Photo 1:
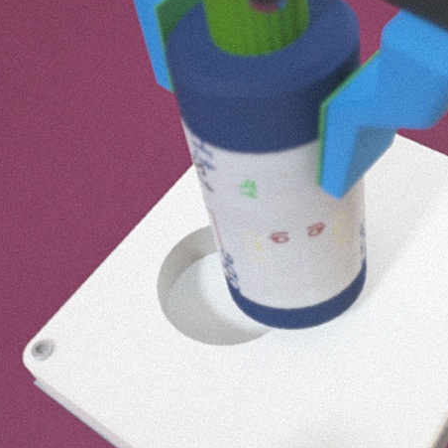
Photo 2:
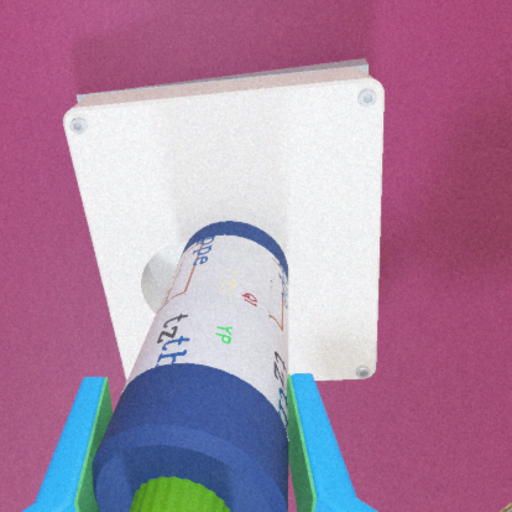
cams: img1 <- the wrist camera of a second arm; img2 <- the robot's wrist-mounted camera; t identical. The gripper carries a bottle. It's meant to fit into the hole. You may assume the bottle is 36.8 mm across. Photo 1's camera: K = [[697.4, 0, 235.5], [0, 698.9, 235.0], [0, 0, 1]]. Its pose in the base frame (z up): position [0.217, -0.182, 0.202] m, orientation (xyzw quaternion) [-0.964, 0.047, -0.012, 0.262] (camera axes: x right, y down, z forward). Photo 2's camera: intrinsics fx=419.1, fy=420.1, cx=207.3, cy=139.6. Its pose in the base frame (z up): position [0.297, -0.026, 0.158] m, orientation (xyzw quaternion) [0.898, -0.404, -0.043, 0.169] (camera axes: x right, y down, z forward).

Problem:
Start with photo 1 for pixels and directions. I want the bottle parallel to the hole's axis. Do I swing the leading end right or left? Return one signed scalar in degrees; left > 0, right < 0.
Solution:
3.2
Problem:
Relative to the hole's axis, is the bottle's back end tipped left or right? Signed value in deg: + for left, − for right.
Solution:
3.2
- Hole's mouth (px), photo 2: (193, 287)
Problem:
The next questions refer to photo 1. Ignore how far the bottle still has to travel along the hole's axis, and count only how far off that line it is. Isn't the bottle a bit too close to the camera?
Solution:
Yes
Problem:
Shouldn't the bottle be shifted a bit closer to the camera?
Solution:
No
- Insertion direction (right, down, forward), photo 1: [0.09, 0.56, 0.82]
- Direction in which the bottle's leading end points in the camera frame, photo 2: [0.18, -0.30, 0.94]
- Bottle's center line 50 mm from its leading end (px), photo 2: (208, 390)
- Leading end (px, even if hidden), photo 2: (234, 265)
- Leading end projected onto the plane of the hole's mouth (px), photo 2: (234, 261)
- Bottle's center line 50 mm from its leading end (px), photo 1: (274, 131)
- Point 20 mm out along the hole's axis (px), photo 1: (219, 239)
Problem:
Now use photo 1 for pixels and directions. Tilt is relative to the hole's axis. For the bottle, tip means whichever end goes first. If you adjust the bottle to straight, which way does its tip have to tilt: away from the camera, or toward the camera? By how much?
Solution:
Away from the camera, 7.4 degrees
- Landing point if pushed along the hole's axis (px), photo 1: (296, 280)
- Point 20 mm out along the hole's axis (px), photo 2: (188, 330)
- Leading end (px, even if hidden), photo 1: (296, 275)
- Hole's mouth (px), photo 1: (227, 280)
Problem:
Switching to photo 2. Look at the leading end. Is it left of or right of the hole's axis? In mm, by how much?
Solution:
Right, 13.9 mm
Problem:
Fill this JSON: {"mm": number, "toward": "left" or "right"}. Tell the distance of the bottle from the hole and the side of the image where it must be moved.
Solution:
{"mm": 13.9, "toward": "left"}
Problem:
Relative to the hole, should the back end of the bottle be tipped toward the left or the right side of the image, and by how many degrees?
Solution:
Toward the right side, 7.7 degrees
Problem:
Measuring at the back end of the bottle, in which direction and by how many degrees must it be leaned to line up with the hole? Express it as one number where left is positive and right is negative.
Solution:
-7.7°
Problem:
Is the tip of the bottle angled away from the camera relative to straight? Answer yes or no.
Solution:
yes
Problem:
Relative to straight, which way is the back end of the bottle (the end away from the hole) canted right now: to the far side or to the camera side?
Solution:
Camera side
